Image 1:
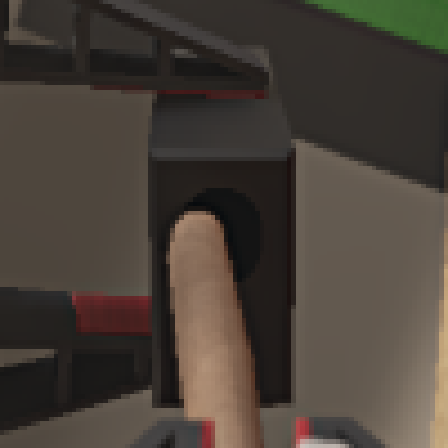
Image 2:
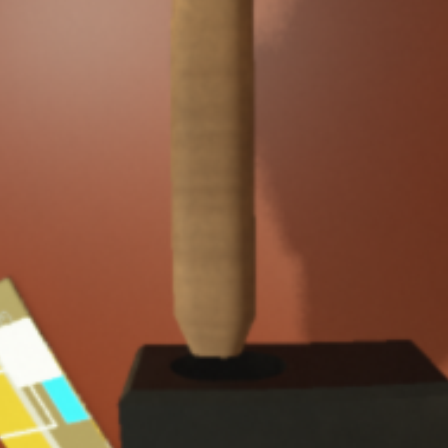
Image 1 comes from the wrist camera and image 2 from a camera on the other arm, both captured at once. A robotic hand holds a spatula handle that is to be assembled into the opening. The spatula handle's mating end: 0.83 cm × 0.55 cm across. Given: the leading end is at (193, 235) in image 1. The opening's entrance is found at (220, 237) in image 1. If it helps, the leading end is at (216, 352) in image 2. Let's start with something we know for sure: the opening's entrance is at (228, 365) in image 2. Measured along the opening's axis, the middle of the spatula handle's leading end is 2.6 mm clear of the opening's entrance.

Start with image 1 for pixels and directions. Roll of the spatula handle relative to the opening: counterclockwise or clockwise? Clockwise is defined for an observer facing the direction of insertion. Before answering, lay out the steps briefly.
Across its leading end, its midline runs from (179, 232) to (207, 237)
Matched to the opening, that would run from (179, 235) to (207, 234)
So it's rolled about 11° clockwise
So: Clockwise
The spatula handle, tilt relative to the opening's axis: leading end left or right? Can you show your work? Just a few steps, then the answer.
Leading end at (193, 235)
30 mm back along its center line: (210, 335)
If it were straight, that would be at (194, 339)
The difference has a component of 15.8 px right
At about 10.85 px/mm, that's 15.8 / 10.85 = 1.5 mm
Its rear end leans asin(1.5 / 30) = 3° that way, so its leading end points left
So: Left
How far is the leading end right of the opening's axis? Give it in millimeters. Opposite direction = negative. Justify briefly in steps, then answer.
Leading end at (193, 235), opening at (220, 237)
Gap along the axis ≈ 2.6 mm
Pushed straight in, it lands at (193, 228)
Its miss has a component of 26.2 px left
Scale that way ≈ 8.56 px/mm
Offset = 26.2 / 8.56 = 3.1 mm
So: -3.1
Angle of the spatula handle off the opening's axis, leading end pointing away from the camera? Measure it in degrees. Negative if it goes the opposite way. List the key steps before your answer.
Leading end at (193, 235)
30 mm back along its center line: (210, 335)
If it were straight, that would be at (194, 339)
The difference has a component of 3.4 px toward the camera
At about 9.6 px/mm, that's 3.4 / 9.6 = 0.4 mm
Its rear end leans asin(0.4 / 30) = 1° that way, so its leading end points away from the camera
So: 1
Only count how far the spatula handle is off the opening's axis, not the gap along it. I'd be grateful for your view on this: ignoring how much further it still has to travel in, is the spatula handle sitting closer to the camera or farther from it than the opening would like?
closer
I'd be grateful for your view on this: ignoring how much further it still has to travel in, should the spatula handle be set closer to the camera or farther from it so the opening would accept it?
farther
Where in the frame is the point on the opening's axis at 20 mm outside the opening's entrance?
(224, 301)
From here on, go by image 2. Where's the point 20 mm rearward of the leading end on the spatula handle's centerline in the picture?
(212, 154)
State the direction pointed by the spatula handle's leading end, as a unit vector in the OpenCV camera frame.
[0.01, 1.00, 0.06]
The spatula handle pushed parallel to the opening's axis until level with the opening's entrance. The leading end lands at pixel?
(216, 375)
